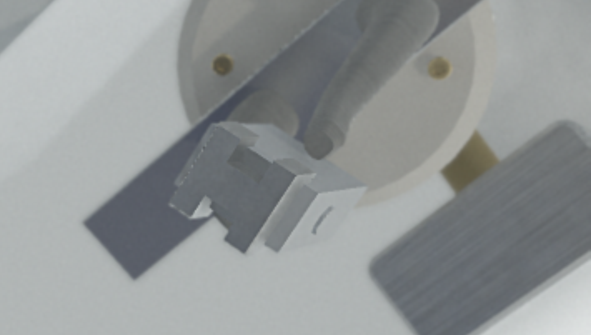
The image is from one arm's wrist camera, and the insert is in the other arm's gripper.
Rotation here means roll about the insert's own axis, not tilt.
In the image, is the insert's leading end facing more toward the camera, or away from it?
toward

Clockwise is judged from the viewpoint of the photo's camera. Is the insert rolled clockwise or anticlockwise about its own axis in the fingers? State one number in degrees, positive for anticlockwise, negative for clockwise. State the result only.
18.1

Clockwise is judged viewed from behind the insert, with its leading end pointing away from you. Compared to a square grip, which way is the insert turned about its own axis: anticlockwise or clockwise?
clockwise

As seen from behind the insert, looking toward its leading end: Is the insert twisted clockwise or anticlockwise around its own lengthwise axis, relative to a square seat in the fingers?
clockwise

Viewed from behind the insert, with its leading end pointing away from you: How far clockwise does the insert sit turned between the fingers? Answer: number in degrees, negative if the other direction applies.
18.1
